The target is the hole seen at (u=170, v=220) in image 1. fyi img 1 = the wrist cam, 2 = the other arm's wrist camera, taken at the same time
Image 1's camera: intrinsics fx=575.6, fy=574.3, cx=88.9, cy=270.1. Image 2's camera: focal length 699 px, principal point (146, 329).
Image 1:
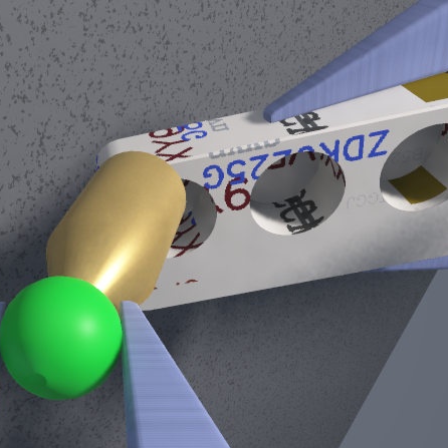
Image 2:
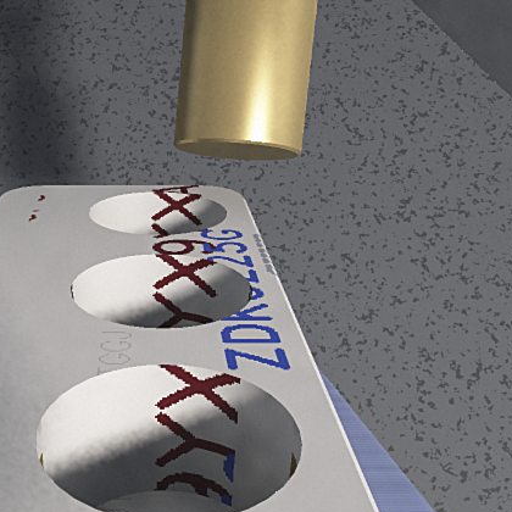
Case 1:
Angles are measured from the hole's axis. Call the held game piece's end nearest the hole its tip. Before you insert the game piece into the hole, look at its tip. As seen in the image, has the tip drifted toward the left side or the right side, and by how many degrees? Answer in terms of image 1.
The right side, 20 degrees

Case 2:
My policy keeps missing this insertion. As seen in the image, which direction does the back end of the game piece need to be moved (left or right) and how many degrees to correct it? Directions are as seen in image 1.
Right, 20 degrees

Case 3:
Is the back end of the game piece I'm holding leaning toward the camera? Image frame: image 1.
Yes.

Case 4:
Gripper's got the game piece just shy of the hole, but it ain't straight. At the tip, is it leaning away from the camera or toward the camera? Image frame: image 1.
Away

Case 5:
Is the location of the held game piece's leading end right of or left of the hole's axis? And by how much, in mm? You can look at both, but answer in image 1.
6.4 mm left

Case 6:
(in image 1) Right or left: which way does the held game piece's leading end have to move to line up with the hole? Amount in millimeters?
6.4 mm right

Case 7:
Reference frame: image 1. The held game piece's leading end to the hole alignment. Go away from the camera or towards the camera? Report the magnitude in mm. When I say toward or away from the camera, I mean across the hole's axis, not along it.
15.7 mm away

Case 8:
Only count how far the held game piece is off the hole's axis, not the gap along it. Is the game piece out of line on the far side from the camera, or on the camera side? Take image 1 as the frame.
On the camera side, 15.7 mm.

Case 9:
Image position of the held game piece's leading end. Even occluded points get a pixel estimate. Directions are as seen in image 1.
(138, 195)

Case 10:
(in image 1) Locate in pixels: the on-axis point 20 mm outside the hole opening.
(182, 261)

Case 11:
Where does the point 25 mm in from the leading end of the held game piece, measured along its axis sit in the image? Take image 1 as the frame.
(110, 247)

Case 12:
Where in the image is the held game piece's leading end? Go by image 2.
(236, 151)

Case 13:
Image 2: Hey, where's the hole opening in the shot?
(157, 211)

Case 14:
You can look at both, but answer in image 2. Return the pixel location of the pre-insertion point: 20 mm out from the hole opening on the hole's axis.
(158, 100)

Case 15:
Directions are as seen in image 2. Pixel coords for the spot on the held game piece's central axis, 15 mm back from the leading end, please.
(244, 70)

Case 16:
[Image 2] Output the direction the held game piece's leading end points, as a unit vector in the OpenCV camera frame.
[-0.08, 0.99, 0.12]

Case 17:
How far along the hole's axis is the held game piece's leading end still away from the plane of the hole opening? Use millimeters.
9.4 mm

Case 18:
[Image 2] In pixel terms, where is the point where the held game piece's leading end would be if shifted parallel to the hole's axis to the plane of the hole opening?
(233, 199)

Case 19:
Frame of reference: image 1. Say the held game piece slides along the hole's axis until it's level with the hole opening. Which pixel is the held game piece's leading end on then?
(134, 178)

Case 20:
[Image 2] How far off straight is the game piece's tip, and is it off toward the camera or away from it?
20°, toward the camera

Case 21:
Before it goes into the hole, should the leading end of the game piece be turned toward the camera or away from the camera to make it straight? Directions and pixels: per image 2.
away

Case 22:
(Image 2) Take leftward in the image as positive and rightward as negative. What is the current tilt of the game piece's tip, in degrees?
3°
